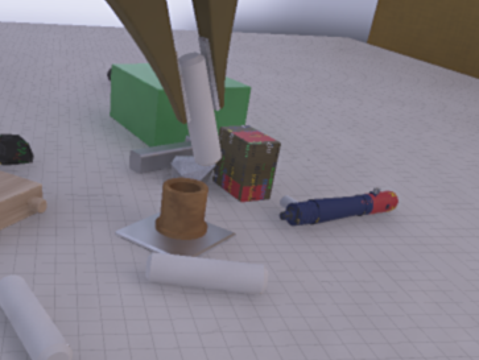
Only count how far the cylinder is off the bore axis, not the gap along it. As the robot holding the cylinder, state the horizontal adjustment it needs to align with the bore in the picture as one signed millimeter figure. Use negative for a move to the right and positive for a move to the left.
+9.0 mm
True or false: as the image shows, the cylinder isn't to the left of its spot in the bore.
True
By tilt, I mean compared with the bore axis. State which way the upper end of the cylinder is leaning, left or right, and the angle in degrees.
Left, 16 degrees
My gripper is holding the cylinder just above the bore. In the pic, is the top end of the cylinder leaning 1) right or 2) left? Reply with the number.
2
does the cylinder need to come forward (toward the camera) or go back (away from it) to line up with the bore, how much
forward, 4.7 mm
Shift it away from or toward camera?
Toward
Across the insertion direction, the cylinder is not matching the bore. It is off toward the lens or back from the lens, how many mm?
Back from the lens, 4.7 mm.
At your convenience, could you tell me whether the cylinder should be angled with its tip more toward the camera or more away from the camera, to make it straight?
Toward
